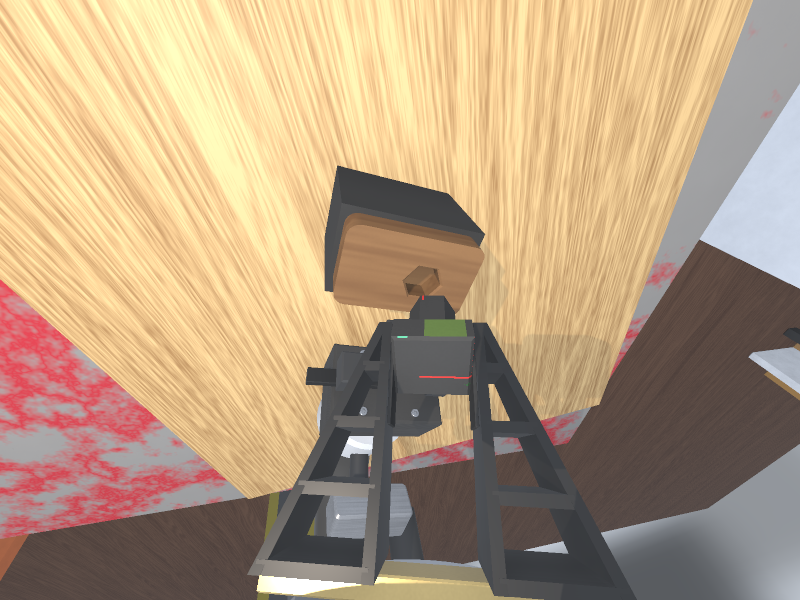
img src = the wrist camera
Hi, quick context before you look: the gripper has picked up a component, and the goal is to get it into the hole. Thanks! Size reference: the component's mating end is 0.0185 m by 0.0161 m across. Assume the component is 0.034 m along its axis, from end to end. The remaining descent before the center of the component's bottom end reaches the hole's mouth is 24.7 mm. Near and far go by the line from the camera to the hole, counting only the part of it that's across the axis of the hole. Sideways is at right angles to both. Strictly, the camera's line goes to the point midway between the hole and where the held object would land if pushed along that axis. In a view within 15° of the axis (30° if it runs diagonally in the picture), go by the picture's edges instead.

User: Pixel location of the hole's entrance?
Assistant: [423, 283]

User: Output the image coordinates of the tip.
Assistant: [432, 310]

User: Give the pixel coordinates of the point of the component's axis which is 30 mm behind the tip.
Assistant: [432, 360]

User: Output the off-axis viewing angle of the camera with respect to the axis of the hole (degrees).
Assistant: 37°

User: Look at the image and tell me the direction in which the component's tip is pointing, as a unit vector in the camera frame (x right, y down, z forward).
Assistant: [0.08, -0.54, 0.84]

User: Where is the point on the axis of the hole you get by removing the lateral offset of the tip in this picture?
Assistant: [437, 315]

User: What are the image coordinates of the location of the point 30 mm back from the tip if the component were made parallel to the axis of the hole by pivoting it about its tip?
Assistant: [455, 364]

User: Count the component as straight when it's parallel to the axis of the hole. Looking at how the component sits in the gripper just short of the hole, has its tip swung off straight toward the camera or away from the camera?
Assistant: Its tip has swung 10° away from the camera.

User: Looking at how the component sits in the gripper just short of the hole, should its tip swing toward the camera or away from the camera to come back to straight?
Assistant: Its tip should swing 10° toward the camera.

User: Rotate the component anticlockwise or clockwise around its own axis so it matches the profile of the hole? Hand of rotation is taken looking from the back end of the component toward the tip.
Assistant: clockwise

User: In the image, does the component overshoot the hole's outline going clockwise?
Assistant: No.

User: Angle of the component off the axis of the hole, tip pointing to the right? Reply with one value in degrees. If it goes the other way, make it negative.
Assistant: +13

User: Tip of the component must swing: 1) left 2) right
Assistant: 1

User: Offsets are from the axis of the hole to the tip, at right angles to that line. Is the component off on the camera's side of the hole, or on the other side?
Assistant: the camera's side
